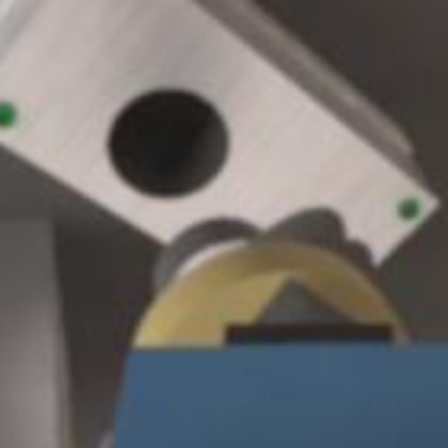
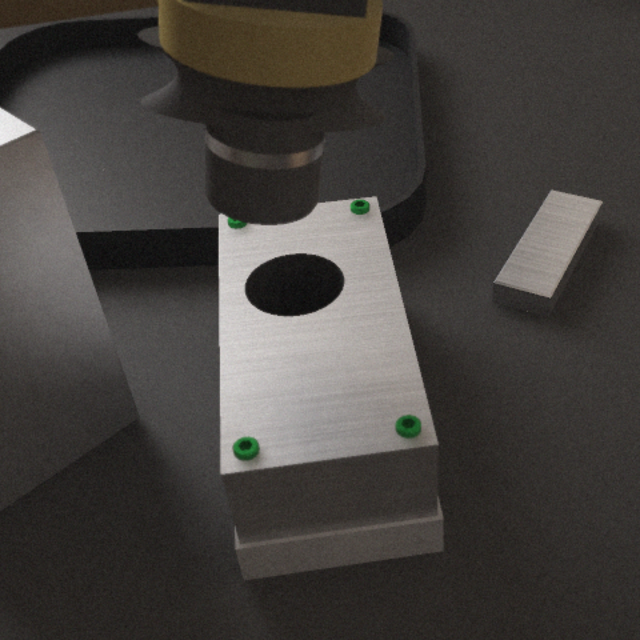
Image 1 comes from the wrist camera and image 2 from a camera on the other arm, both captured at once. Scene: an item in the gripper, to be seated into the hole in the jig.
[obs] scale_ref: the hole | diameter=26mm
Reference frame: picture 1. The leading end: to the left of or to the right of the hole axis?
Right

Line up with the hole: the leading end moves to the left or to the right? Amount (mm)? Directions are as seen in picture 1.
Left, 3.4 mm

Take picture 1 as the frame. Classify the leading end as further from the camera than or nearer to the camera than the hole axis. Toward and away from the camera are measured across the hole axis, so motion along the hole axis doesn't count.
Further

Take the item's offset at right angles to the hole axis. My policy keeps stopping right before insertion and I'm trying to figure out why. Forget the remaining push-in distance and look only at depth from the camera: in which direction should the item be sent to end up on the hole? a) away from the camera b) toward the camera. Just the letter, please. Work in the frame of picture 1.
b

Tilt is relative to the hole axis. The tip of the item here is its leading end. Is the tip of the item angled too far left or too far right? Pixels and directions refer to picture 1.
Too far left

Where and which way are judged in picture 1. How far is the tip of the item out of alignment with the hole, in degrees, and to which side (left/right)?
5.6 degrees, left

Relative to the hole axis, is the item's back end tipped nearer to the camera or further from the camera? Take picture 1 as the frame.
Nearer

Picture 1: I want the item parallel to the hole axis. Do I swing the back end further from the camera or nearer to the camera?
Further

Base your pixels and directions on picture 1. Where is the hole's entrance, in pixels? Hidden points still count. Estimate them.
(169, 146)

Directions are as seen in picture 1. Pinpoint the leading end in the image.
(218, 275)

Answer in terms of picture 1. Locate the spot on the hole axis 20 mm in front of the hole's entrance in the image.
(180, 195)

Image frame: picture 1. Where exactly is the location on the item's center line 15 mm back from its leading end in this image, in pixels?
(236, 310)

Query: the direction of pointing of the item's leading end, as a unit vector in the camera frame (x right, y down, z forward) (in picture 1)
[-0.29, -0.50, 0.82]

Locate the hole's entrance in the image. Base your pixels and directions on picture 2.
(294, 283)

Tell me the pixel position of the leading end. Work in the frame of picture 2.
(262, 198)

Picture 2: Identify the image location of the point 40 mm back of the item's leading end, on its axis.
(271, 15)

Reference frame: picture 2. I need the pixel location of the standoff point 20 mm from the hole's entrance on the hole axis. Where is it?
(285, 219)

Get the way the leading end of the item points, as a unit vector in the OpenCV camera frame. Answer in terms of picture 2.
[-0.13, 0.78, 0.62]

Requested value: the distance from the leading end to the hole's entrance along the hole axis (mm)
33.5 mm

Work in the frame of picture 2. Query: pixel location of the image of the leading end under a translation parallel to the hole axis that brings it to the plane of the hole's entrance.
(280, 311)

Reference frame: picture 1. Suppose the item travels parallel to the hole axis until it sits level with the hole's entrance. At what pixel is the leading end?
(195, 186)

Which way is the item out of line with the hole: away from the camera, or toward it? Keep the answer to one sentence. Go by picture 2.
It is out of line toward the camera.

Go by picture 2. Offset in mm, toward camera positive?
10.4 mm
